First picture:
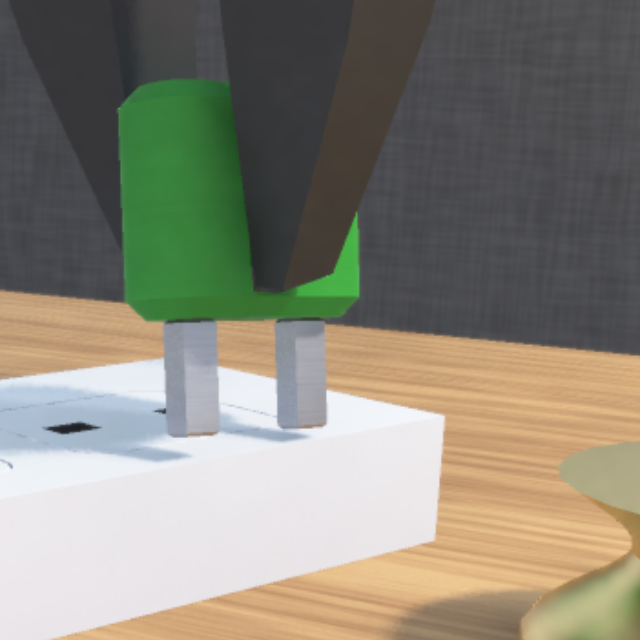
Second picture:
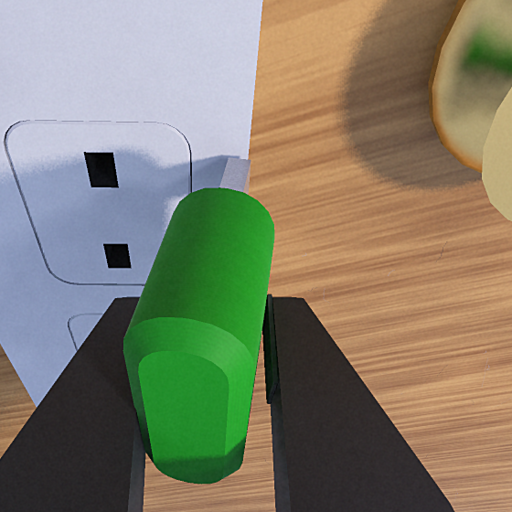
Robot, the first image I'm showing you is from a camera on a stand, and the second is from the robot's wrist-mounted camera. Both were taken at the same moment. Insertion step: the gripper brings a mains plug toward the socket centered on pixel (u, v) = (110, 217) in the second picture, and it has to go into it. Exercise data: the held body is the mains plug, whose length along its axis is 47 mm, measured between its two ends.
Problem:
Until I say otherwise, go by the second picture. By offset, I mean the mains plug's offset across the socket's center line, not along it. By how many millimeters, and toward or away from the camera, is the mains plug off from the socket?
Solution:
3 mm toward the camera.
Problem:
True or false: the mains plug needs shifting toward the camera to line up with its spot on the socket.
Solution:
False
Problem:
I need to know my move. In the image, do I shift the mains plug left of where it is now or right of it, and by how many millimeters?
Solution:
Left of it, 25 mm
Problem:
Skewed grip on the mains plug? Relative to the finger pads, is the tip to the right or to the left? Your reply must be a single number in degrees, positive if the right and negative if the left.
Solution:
+10
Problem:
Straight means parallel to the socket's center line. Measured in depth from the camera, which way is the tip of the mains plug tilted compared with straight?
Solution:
Away from the camera
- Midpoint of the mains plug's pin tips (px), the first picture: [249, 432]
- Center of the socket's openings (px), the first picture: [127, 419]
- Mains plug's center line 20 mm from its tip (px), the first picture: [245, 289]
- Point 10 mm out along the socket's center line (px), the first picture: [129, 354]
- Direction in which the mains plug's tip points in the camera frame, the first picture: [0.04, 0.99, 0.10]
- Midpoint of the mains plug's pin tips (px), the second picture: [236, 223]
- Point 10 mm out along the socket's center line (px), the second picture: [104, 252]
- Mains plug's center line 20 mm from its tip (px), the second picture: [219, 292]
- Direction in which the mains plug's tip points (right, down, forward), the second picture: [0.18, -0.74, 0.65]
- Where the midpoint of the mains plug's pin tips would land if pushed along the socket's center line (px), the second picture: [235, 214]
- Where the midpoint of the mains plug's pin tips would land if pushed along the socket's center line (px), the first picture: [249, 449]
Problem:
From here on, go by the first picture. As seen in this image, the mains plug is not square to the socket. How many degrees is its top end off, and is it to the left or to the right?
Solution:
4 degrees, to the left
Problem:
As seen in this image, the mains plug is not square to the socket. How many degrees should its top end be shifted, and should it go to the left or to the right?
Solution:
4 degrees, to the right
